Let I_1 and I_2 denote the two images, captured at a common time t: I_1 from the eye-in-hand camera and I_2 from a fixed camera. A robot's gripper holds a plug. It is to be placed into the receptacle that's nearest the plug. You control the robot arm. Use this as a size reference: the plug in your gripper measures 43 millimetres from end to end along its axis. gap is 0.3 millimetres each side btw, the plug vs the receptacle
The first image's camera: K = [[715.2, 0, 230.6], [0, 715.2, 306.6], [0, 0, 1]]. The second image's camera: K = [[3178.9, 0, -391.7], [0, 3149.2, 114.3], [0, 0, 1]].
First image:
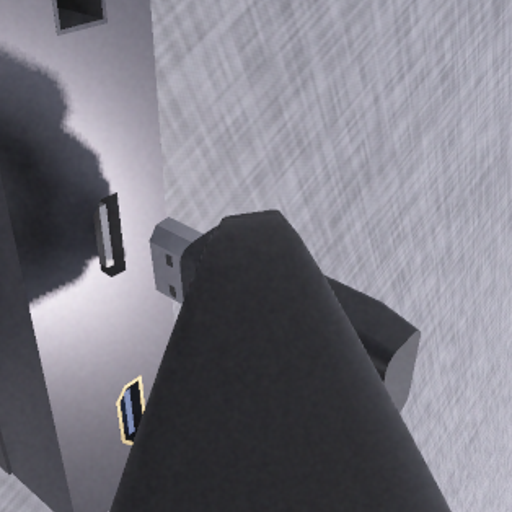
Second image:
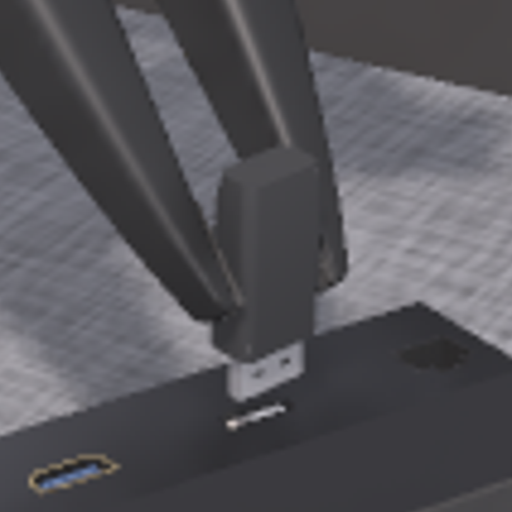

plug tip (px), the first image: (161, 258)
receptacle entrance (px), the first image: (109, 238)
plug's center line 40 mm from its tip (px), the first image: (377, 373)
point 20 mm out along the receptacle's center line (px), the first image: (197, 284)
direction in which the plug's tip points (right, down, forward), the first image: [-0.76, -0.41, 0.50]
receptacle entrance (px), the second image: (256, 411)
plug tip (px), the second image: (261, 383)
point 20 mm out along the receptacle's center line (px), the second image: (261, 311)
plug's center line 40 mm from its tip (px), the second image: (268, 182)
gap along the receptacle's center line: 8.2 mm
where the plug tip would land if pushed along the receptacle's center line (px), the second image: (259, 423)
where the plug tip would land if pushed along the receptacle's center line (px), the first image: (128, 241)
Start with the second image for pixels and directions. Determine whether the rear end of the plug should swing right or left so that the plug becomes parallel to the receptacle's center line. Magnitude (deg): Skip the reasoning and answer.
right, 1°
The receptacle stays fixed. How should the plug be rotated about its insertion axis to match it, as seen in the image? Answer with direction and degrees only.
clockwise 5 degrees
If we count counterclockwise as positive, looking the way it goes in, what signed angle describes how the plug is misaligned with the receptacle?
5°
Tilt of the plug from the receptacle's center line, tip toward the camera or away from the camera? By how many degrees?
away, 3°
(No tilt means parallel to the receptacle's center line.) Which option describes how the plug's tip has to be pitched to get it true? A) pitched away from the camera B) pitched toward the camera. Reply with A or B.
B
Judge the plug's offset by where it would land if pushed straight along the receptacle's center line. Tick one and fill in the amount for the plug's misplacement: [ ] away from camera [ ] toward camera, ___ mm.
Toward camera, 4.2 mm
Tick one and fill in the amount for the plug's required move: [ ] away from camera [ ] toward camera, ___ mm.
Away from camera, 4.2 mm
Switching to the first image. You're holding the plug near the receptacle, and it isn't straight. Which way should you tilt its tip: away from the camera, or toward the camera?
away
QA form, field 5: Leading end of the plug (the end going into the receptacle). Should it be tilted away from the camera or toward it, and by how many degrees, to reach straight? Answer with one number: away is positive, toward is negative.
3°
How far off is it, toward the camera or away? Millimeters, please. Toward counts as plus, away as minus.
-4.1 mm
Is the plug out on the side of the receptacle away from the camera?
Yes
